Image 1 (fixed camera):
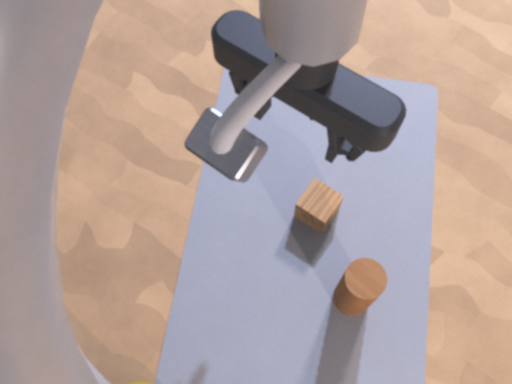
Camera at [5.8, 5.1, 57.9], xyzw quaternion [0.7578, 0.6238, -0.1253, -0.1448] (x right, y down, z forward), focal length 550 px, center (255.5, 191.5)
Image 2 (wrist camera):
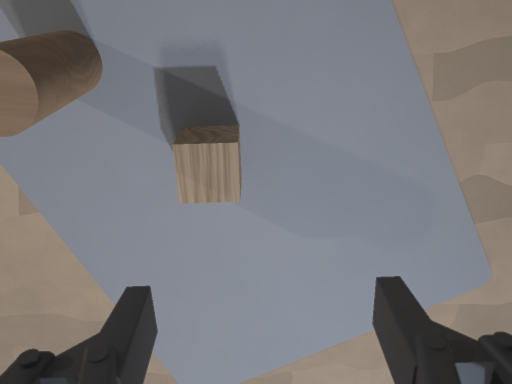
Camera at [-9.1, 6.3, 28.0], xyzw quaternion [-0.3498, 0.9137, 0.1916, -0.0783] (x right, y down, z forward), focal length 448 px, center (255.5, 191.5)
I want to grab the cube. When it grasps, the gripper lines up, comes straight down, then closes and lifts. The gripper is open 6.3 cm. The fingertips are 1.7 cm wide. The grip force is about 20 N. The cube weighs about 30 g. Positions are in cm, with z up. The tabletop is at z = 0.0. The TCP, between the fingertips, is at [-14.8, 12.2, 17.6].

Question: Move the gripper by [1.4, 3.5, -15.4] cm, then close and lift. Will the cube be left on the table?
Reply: No
